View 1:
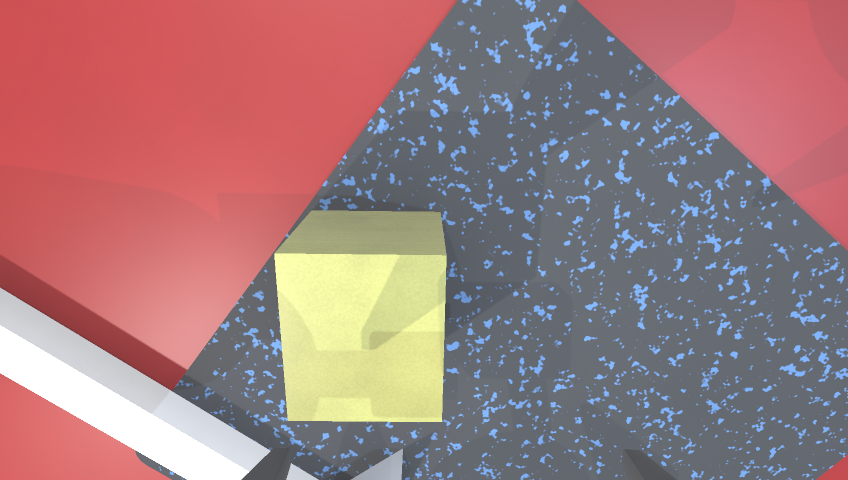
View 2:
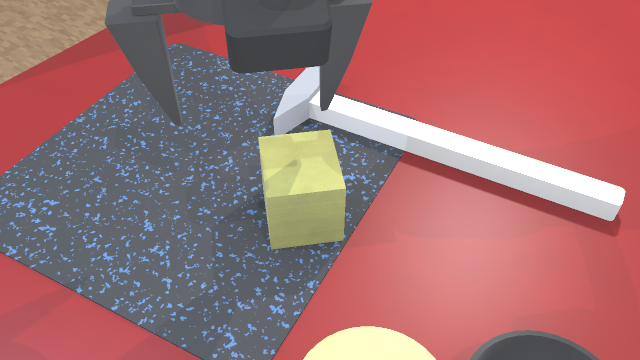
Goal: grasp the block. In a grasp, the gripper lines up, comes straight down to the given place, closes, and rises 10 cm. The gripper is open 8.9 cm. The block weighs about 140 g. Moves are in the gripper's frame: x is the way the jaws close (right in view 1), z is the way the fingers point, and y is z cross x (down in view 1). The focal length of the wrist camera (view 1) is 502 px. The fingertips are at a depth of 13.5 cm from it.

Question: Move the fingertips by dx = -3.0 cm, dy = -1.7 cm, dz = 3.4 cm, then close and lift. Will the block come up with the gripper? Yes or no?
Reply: Yes
